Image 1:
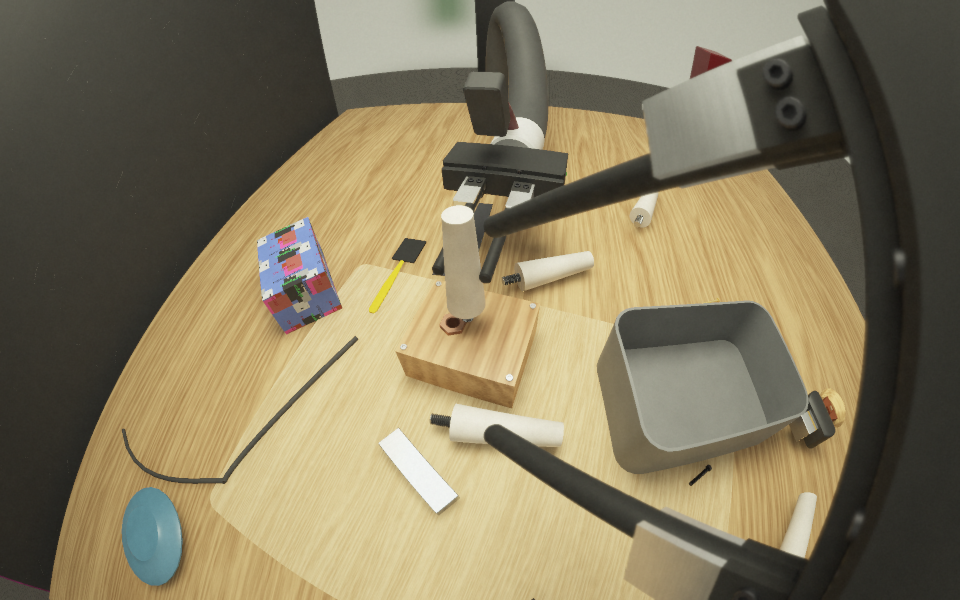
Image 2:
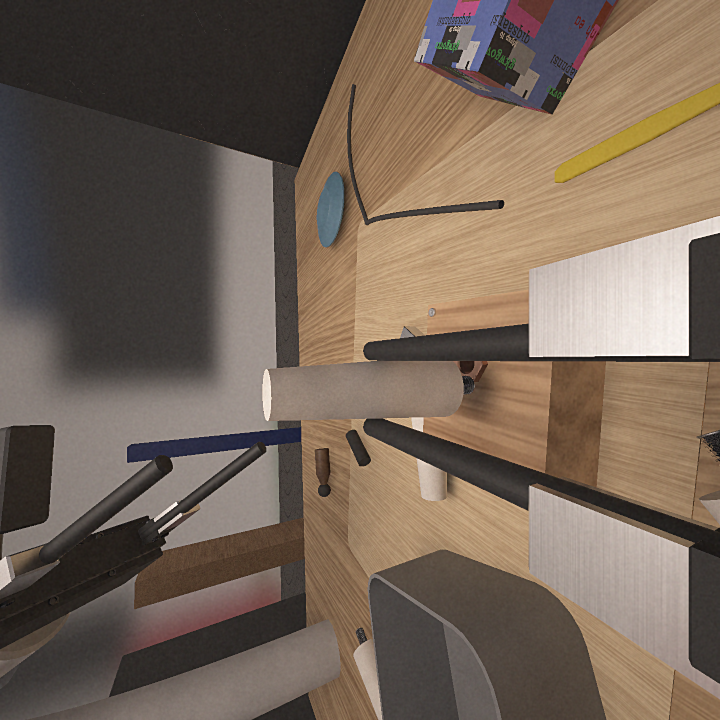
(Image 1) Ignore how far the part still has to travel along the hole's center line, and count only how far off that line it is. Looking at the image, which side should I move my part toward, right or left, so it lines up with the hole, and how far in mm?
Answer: Left, 12.7 mm

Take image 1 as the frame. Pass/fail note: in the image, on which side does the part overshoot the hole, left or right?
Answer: Right

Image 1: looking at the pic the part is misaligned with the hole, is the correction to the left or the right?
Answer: to the left
